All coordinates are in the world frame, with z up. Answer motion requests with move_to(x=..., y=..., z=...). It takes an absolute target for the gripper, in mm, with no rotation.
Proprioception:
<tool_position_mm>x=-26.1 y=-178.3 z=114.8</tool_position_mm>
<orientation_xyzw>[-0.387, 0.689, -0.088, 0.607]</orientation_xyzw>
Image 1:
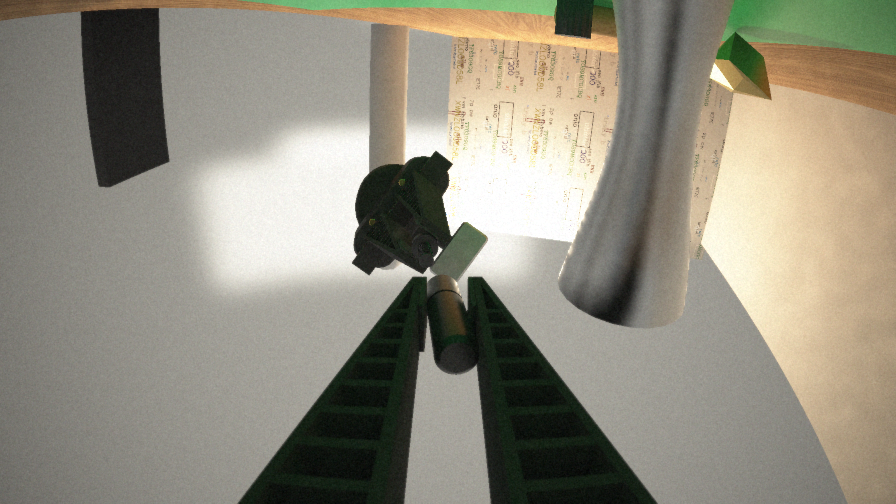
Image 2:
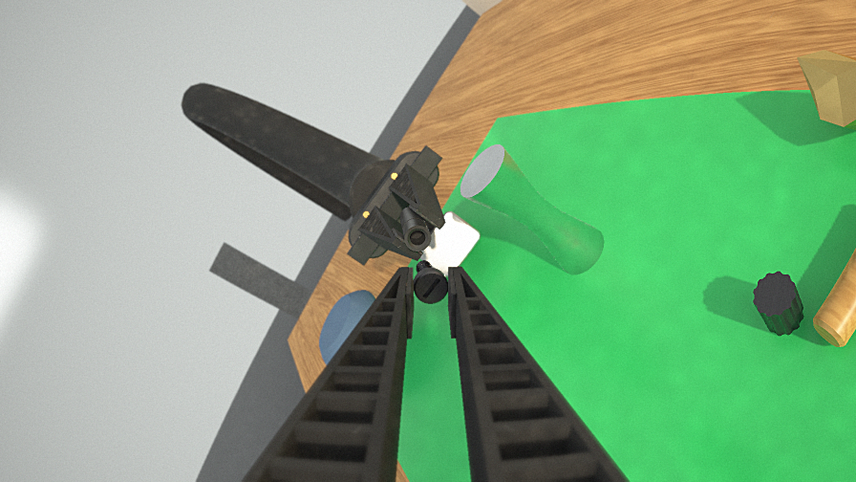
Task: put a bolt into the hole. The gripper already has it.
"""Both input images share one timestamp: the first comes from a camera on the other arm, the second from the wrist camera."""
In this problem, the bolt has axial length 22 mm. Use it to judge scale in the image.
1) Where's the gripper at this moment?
x=-26.1 y=-178.3 z=114.8
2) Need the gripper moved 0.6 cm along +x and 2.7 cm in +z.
move_to(x=-20.1, y=-178.3, z=141.8)
